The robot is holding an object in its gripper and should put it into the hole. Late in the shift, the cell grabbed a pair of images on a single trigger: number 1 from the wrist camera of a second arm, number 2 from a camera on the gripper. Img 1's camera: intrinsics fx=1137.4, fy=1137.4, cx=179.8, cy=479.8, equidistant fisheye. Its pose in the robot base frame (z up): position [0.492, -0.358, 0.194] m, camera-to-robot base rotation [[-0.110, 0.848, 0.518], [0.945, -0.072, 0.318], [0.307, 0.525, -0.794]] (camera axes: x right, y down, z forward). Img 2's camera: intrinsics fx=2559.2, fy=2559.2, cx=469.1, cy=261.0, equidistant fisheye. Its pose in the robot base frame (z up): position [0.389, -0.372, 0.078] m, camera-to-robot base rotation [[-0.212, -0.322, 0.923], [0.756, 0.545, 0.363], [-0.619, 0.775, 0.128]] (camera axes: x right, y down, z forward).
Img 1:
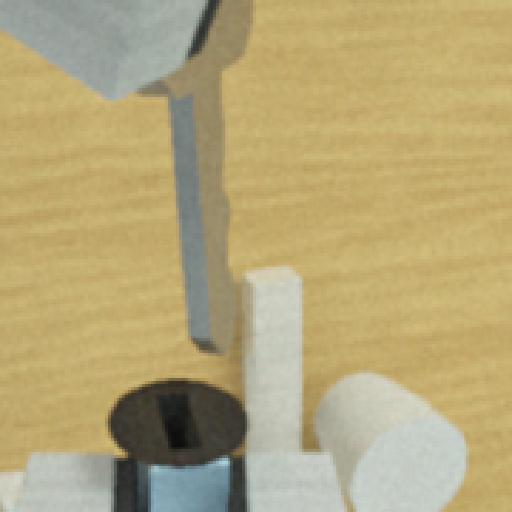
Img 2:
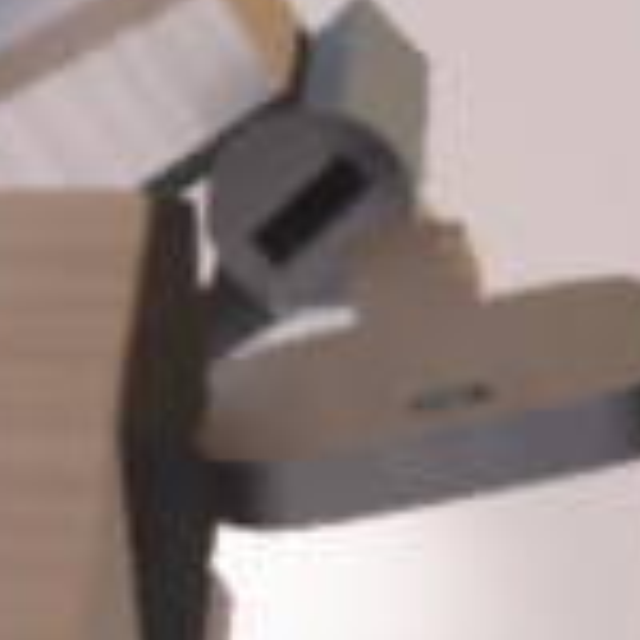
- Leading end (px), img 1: [216, 348]
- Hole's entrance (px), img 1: [178, 421]
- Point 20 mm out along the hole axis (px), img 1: [179, 242]
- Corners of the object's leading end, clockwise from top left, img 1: [210, 342], [232, 344], [223, 355], [201, 352]
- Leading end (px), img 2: [409, 240]
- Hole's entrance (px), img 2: [310, 211]
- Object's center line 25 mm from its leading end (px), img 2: [431, 330]
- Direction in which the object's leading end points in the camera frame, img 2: [-0.07, -0.20, 0.98]
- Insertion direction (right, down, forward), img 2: [0.00, -0.34, 0.94]
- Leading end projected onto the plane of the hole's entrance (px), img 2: [410, 214]
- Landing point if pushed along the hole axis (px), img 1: [215, 388]

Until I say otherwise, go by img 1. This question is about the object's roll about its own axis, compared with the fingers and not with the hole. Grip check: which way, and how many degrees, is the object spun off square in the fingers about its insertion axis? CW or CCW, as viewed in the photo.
CCW 12°

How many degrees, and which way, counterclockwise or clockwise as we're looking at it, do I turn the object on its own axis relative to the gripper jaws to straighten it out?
12 degrees clockwise

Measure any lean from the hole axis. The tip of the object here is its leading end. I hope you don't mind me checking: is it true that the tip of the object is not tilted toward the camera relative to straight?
No

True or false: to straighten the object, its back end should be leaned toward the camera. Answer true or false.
true

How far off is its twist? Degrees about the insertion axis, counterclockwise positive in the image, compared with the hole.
-32

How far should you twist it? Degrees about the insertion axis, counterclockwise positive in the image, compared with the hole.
+32

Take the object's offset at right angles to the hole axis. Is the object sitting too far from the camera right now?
Yes

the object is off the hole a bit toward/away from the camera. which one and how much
away, 5.4 mm
